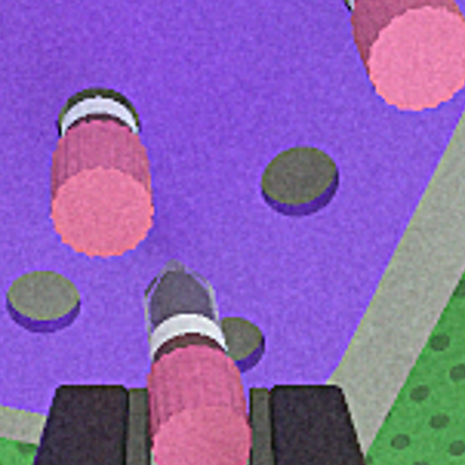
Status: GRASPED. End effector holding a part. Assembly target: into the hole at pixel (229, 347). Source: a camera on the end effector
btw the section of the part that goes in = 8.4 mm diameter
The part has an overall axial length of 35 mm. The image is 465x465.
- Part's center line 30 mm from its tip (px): (198, 417)
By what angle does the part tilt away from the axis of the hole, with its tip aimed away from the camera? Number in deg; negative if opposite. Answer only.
0
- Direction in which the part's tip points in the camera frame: [-0.10, -0.64, 0.76]
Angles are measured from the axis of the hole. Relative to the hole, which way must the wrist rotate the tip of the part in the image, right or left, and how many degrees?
Right, 2 degrees
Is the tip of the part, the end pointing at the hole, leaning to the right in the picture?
No
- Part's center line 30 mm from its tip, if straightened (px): (191, 419)
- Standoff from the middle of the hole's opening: 1.4 mm
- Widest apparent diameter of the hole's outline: 72 px
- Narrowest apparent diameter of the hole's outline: 58 px
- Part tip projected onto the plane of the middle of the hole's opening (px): (172, 260)
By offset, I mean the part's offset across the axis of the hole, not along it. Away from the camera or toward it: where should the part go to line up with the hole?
Away from it
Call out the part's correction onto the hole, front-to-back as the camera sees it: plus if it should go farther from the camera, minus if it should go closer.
+14.1 mm
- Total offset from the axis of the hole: 15.2 mm
